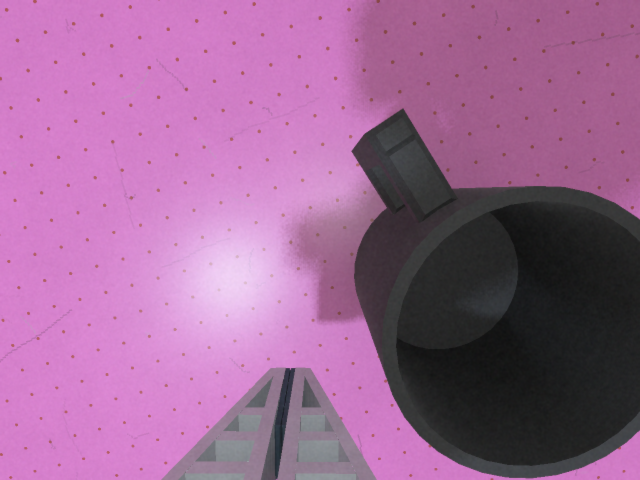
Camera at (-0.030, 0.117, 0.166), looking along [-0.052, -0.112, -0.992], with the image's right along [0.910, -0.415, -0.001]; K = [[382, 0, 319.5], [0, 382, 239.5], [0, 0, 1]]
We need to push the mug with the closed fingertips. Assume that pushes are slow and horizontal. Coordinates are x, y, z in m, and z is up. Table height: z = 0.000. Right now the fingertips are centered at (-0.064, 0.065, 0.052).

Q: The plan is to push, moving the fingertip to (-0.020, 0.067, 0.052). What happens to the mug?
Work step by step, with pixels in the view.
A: The push goes from (290, 388) to (418, 326).
In the view, it goes mostly right.
The center of mass is at (456, 278). Projected to the push's height, it's at (478, 292).
The push's line passes through the center of mass.
Pushing right, through the center of mass, slides it with almost no turn.
Answer: It slides along with almost no turn.
